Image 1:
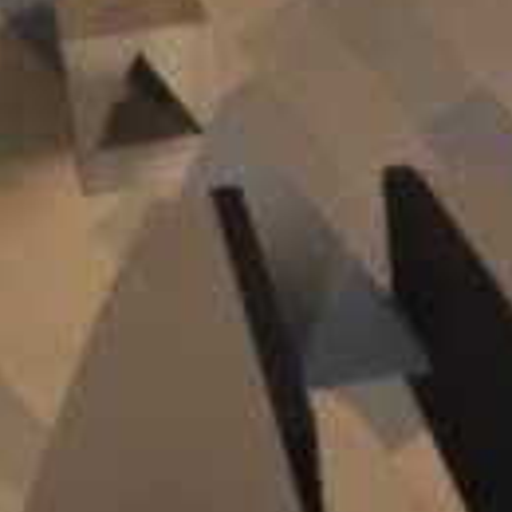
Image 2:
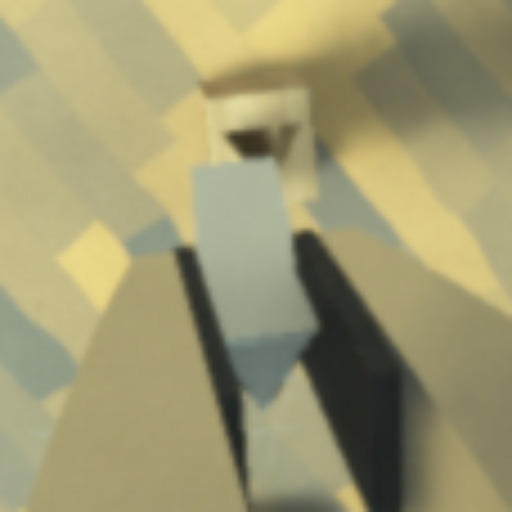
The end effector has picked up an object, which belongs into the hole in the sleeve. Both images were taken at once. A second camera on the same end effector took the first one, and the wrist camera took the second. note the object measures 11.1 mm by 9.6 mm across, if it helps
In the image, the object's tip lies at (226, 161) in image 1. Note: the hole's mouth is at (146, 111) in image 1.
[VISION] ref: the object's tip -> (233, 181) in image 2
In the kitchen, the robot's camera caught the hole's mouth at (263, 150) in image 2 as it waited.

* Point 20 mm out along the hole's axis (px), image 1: (171, 195)
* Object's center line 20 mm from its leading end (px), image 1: (274, 226)
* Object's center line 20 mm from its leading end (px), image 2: (244, 251)
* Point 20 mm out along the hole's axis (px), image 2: (283, 185)
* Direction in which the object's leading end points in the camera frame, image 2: [0.04, -0.27, 0.96]
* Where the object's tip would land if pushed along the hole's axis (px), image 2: (223, 155)
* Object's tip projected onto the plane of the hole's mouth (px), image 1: (202, 102)
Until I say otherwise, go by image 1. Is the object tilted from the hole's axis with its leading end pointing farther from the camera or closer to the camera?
Farther
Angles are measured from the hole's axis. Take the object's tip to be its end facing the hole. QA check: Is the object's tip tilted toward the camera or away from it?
The tip is tilted 8° away from the camera.
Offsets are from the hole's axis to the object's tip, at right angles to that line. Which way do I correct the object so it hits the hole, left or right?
left
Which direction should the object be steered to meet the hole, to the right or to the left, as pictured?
It should be steered to the left.
